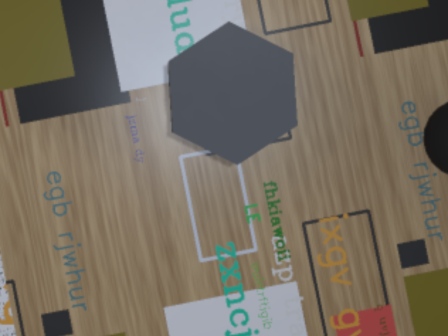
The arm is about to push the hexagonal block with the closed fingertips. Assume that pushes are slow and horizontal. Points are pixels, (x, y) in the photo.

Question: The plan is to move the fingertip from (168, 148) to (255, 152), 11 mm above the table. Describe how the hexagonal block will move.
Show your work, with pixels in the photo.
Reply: In the photo, it goes mostly right.
The center of mass is at (230, 94).
The push's line passes below the center of mass.
Pushing right, below the center of mass, turns it counterclockwise.
Answer: It slides, and turns counterclockwise by about 20° (seen from above).
